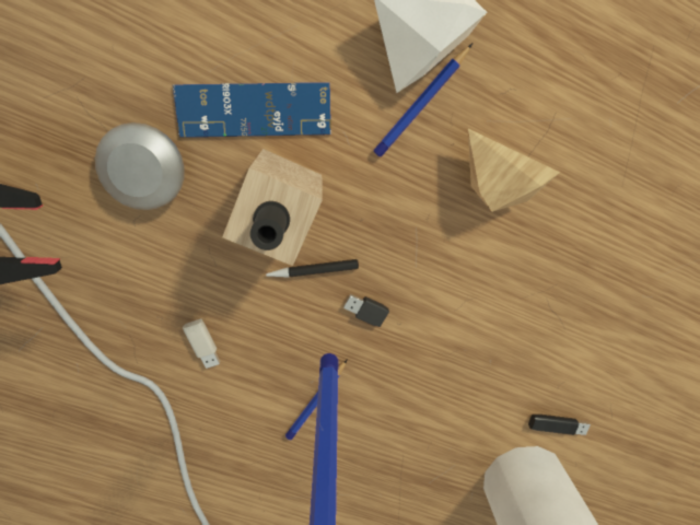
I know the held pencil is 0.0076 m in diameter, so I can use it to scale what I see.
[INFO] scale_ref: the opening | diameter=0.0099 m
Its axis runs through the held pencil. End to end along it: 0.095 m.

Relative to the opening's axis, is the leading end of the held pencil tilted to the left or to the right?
right

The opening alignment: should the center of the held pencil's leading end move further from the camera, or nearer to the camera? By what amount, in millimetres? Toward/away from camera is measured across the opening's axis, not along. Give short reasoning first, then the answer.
Leading end at (329, 359), opening at (266, 234)
Gap along the axis ≈ 74.2 mm
Pushed straight in, it lands at (326, 287)
Its miss has a component of 45.7 px further from the camera
Scale that way ≈ 1.71 px/mm
Offset = 45.7 / 1.71 = 26.7 mm
Final answer: nearer, 26.7 mm

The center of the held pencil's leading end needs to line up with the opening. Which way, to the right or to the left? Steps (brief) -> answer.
Leading end at (329, 359), opening at (266, 234)
Gap along the axis ≈ 74.2 mm
Pushed straight in, it lands at (326, 287)
Its miss has a component of 65.5 px to the right
Scale that way ≈ 1.84 px/mm
Offset = 65.5 / 1.84 = 35.6 mm
Final answer: left

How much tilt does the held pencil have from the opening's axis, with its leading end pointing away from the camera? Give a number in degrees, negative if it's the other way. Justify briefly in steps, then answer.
Leading end at (329, 359)
50 mm back along its center line: (325, 452)
If it were straight, that would be at (332, 441)
The difference has a component of 11.7 px further from the camera
At about 2.44 px/mm, that's 11.7 / 2.44 = 4.8 mm
Its rear end leans asin(4.8 / 50) = 6° that way, so its leading end points nearer to the camera
Final answer: -6
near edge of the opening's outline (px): (267, 225)
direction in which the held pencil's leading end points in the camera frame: [0.00, -0.46, 0.89]
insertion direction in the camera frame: [-0.05, -0.37, 0.93]
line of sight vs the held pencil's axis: 37°
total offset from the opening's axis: 44.5 mm
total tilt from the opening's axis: 6°
